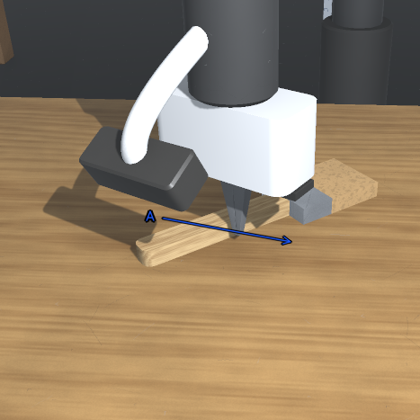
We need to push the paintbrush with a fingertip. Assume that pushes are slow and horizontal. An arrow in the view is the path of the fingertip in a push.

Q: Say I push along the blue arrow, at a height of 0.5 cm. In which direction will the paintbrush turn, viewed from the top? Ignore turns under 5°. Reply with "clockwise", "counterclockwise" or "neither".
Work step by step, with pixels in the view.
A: The push goes from (162, 218) to (290, 241).
In the view, it goes mostly right.
The center of mass is at (280, 203).
The push's line passes below the center of mass.
Pushing right, below the center of mass, turns it counterclockwise.
Answer: counterclockwise
